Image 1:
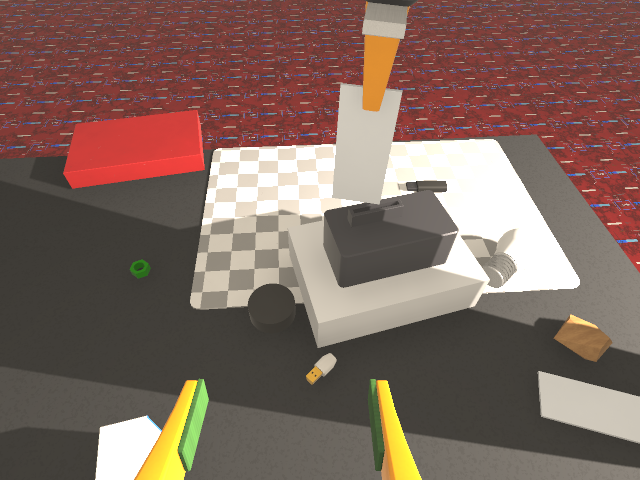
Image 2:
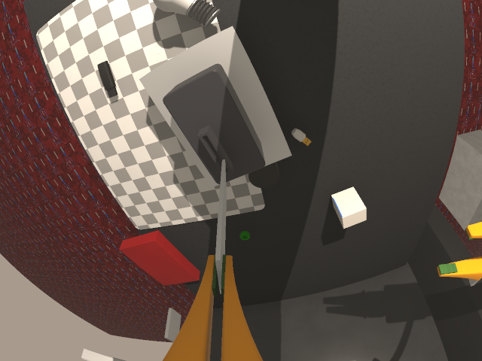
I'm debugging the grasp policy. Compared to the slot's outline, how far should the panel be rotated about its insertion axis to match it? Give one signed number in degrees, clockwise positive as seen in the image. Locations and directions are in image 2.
-26°

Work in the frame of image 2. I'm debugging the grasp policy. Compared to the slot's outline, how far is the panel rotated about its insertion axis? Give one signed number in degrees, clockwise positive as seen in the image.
26°

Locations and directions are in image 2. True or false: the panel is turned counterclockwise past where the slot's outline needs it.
False

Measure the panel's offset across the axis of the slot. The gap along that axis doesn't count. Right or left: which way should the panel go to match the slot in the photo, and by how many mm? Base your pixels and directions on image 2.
Left, 9.7 mm

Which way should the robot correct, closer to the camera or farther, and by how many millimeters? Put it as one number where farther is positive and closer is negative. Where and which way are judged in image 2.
-16.4 mm
